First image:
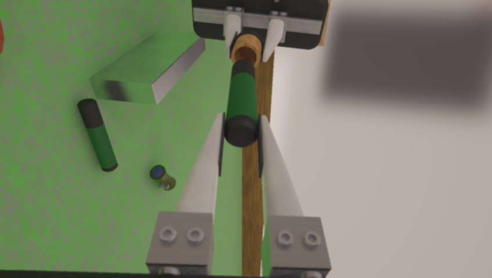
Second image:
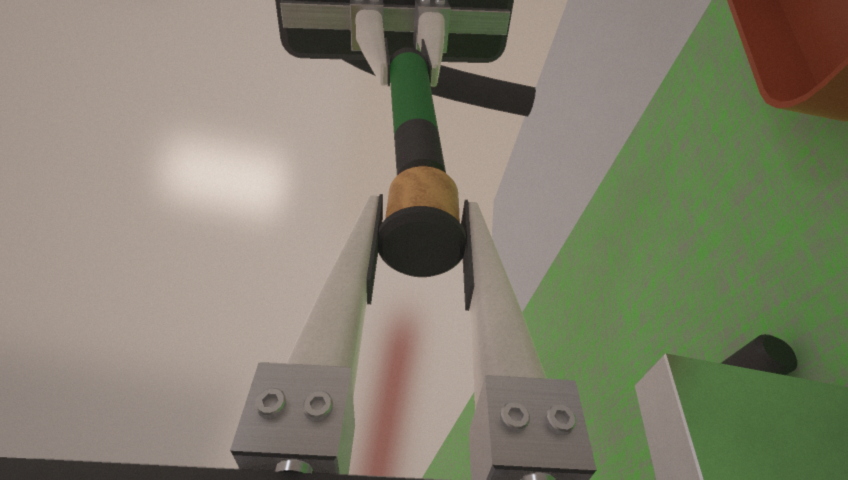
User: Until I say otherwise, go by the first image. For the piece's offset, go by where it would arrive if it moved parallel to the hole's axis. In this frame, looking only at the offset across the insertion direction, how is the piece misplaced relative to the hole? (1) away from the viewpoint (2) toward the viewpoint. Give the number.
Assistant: 1
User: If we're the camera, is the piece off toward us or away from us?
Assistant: away from us
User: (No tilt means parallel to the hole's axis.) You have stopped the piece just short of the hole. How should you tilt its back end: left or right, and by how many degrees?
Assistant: Left, 5°
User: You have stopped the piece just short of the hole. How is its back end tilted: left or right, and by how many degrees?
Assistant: Right, 5°
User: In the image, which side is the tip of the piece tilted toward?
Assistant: Left
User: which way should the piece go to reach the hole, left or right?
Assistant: left
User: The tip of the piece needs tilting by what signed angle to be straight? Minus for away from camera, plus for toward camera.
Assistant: +6°
